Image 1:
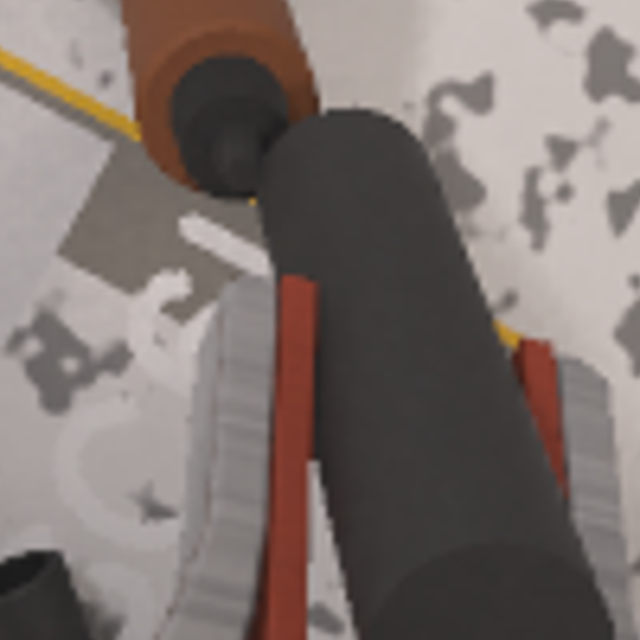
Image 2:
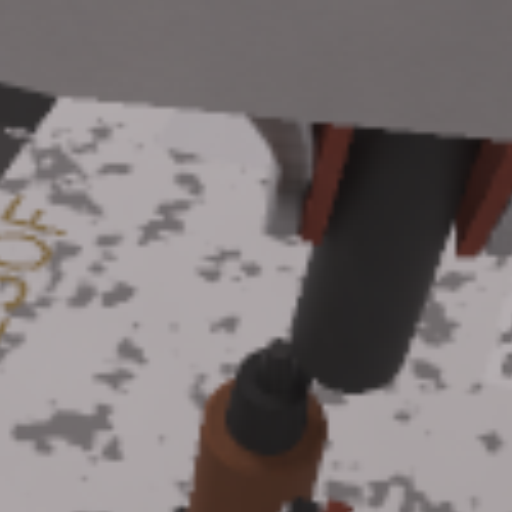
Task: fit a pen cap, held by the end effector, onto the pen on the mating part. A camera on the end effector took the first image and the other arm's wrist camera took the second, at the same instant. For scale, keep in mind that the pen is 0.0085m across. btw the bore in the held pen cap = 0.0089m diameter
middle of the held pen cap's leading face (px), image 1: (345, 188)
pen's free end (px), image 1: (243, 175)
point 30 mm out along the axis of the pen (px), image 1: (294, 383)
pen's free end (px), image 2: (279, 348)
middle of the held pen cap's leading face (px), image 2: (347, 343)
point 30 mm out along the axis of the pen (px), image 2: (320, 136)
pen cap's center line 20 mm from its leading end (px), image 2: (385, 221)
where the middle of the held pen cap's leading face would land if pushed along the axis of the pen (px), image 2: (346, 347)
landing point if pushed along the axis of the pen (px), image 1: (344, 185)

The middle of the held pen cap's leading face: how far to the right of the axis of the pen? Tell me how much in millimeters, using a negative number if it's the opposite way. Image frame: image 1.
6

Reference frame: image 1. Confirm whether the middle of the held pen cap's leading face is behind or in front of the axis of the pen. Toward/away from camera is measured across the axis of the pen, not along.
behind

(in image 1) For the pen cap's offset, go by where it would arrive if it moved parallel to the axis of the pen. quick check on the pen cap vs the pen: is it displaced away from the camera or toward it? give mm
away from the camera, 3 mm

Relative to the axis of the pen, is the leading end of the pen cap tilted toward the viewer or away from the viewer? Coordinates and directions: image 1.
toward

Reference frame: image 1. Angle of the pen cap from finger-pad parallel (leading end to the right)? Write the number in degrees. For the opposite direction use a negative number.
-3

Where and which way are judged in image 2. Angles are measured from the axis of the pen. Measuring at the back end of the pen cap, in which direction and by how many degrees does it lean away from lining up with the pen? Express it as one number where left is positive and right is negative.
-2°

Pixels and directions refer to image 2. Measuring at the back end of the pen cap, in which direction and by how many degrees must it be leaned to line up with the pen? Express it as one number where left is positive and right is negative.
+2°
